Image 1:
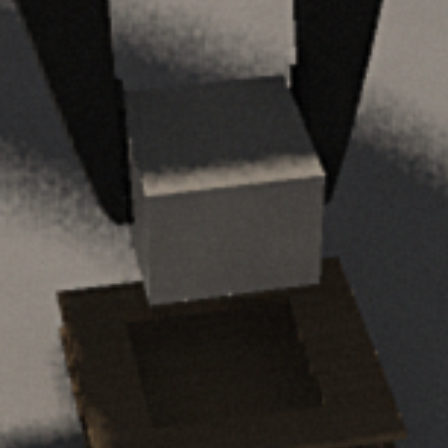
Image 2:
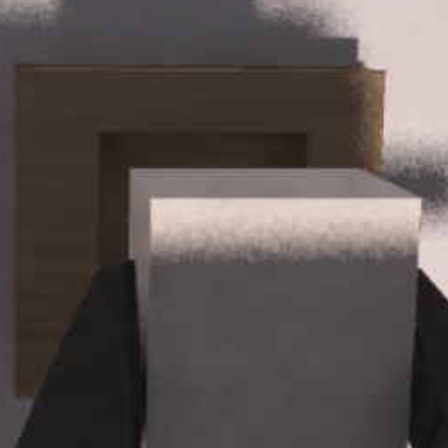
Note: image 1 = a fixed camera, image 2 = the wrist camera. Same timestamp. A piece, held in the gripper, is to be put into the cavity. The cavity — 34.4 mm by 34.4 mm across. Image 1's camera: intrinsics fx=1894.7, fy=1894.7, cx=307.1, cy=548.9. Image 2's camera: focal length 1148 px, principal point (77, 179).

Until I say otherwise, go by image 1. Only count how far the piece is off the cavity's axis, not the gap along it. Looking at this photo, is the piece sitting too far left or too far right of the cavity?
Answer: It's sitting too far left.
